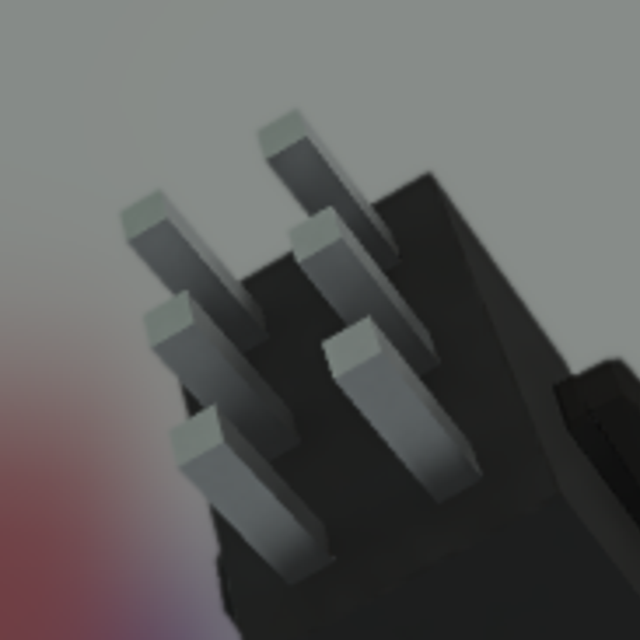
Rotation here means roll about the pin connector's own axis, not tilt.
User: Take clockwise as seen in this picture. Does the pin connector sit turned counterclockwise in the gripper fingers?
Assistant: yes

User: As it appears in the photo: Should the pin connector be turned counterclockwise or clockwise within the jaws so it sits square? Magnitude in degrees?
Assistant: clockwise, 3.6°
